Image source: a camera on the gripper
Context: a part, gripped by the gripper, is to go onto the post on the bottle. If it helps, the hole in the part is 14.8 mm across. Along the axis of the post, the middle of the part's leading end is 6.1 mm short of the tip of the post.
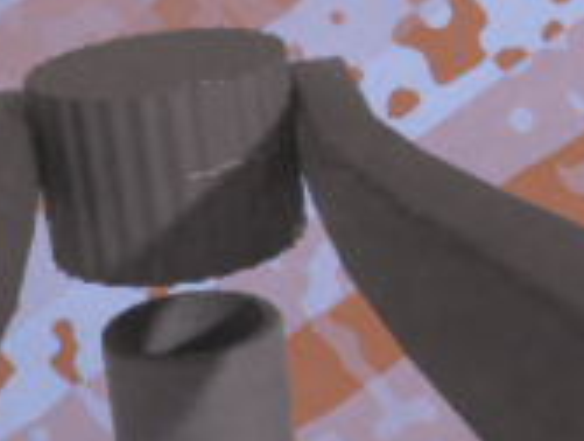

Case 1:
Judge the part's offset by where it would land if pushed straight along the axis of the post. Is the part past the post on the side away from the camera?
Yes
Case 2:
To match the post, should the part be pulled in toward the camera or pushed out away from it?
Pulled in
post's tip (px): (191, 323)
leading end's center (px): (180, 238)
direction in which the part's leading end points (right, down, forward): [0.13, 0.95, 0.29]
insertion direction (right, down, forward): [0.10, 0.95, 0.29]
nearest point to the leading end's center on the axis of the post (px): (182, 246)
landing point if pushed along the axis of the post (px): (189, 313)
